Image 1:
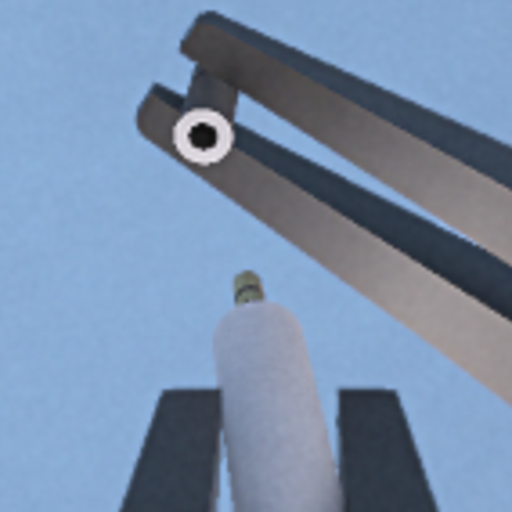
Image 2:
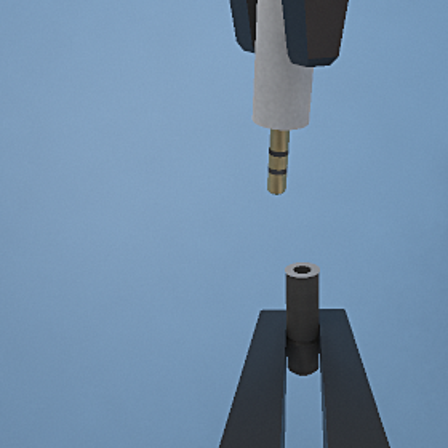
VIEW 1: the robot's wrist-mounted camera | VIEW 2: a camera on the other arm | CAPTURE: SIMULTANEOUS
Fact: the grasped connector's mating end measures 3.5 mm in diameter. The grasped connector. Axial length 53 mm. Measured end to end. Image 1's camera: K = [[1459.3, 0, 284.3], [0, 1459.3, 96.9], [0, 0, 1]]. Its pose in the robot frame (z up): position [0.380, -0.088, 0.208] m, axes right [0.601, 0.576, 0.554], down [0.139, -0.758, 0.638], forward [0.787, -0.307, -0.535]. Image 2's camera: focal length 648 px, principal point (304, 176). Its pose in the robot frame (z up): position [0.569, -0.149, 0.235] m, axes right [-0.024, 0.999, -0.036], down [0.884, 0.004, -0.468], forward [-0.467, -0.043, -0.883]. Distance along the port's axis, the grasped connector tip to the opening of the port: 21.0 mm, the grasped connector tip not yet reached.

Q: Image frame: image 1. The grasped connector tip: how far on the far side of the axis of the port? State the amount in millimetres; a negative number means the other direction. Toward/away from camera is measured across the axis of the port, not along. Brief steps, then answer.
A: Image 1: leading end at (246, 282), port at (203, 136)
Image 2: leading end at (276, 192), port at (302, 269)
Let g be the gap along the axis, d the offset away from image 1's camera, and s the offset to the right in image 1
s ≈ 8.4 mm
In image 1 it looks 15.5 mm out along the axis: 0.39 g + 0.92 d - 0.05 s = 15.5
In image 2 it looks 14.3 mm out along the axis: 0.91 g - 0.16 d - 0.39 s = 14.3
Solving: g = 20.8 mm, d = 8.5 mm
So: 8.5

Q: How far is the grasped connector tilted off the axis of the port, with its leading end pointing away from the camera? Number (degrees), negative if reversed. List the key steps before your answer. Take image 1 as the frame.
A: Leading end at (246, 282)
30 mm back along its center line: (273, 423)
If it were straight, that would be at (228, 425)
The difference has a component of 7.4 px nearer to the camera
At about 8.71 px/mm, that's 7.4 / 8.71 = 0.8 mm
Its back end leans asin(0.8 / 30) = 2° that way, so its leading end points further from the camera
So: 2

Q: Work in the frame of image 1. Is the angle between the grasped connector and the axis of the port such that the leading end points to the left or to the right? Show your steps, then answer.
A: Leading end at (246, 282)
30 mm back along its center line: (273, 423)
If it were straight, that would be at (228, 425)
The difference has a component of 44.1 px to the right
At about 10.16 px/mm, that's 44.1 / 10.16 = 4.3 mm
Its back end leans asin(4.3 / 30) = 8° that way, so its leading end points to the left
So: Left
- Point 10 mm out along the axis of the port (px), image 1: (196, 167)
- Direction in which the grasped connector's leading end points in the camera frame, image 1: [-0.11, -0.35, 0.93]
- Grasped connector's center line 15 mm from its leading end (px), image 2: (281, 114)
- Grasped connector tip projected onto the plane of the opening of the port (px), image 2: (278, 294)
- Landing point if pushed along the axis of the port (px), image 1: (256, 206)
